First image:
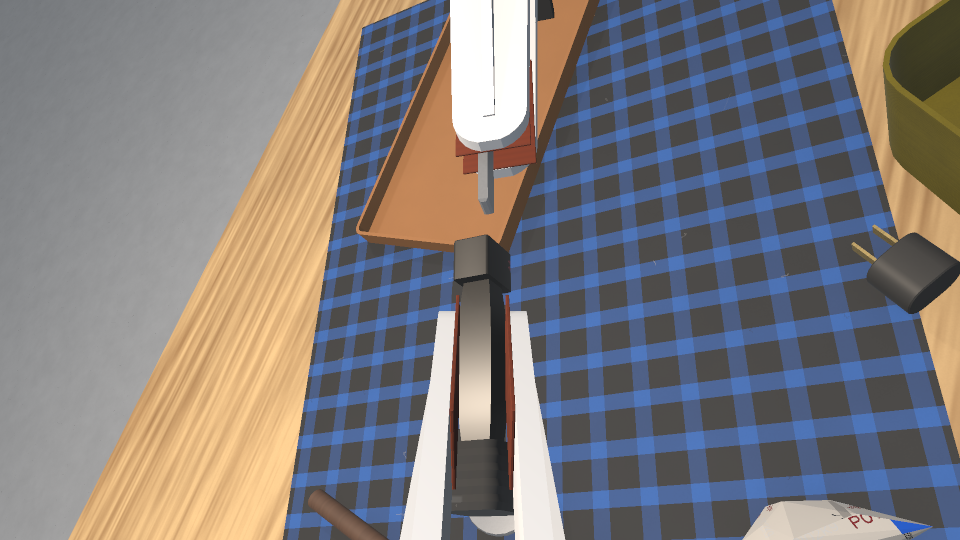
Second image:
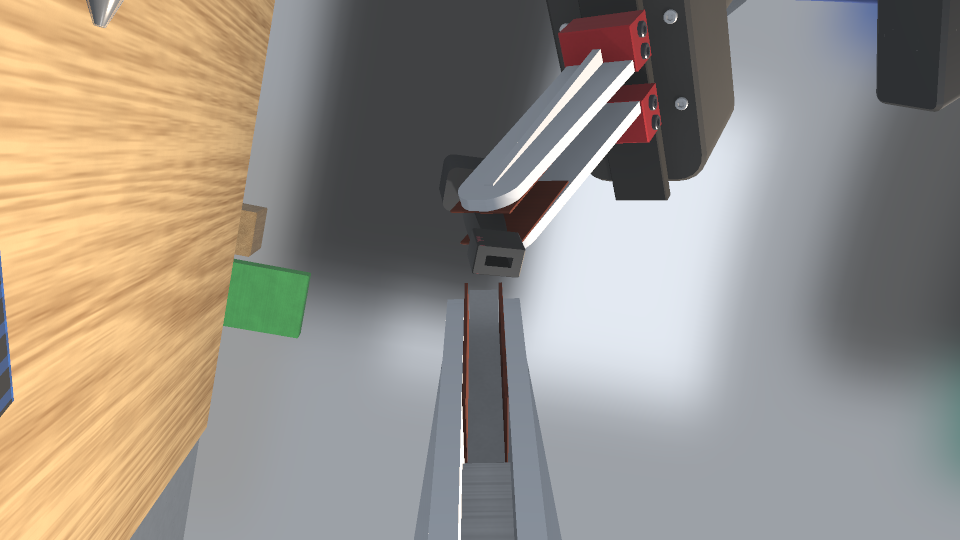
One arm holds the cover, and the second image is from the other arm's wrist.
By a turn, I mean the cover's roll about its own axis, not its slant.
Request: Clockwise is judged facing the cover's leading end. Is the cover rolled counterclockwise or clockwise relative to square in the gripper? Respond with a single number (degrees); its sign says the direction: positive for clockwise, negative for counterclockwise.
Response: 25.9
